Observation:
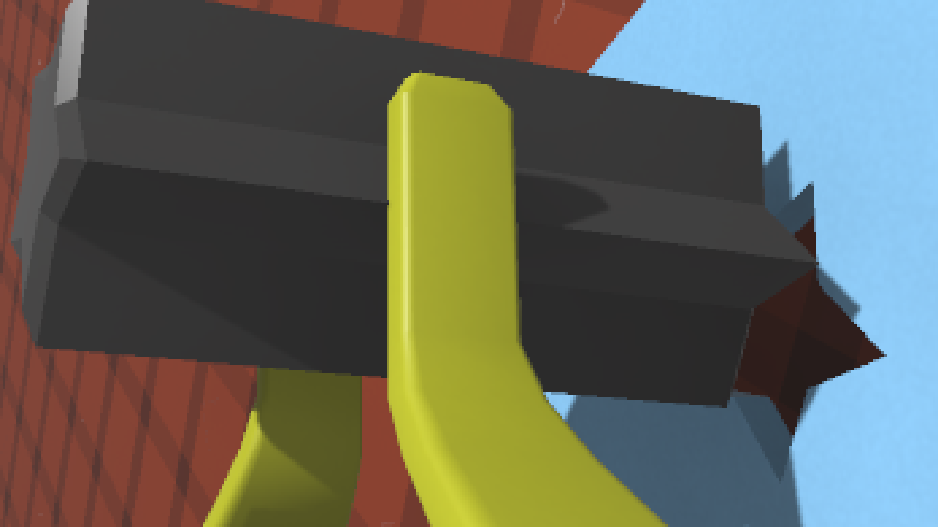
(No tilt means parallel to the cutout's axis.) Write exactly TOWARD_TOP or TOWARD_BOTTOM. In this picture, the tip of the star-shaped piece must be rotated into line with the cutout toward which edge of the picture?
TOWARD_TOP
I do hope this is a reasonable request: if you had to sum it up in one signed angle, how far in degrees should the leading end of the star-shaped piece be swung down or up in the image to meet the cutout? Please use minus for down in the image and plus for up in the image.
+4°
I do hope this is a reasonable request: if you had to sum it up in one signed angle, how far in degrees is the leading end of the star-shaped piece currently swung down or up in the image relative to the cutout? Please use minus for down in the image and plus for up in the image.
-4°
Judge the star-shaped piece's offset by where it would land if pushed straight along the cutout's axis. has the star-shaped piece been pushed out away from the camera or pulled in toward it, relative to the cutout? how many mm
pushed out away from the camera, 1 mm
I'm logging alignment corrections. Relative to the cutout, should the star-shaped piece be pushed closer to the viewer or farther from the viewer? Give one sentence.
It should be pushed closer to the viewer.
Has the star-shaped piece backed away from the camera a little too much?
Yes
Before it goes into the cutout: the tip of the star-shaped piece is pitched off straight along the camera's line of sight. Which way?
Toward the lens
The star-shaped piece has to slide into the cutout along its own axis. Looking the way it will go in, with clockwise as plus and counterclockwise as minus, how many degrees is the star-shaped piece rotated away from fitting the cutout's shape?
-4°
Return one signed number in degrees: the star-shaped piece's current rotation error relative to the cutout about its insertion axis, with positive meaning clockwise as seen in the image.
-4
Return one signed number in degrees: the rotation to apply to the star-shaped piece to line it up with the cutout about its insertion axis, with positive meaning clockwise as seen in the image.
4
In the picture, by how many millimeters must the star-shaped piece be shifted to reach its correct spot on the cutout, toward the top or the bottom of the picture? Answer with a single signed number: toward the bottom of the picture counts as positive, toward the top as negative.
+6 mm
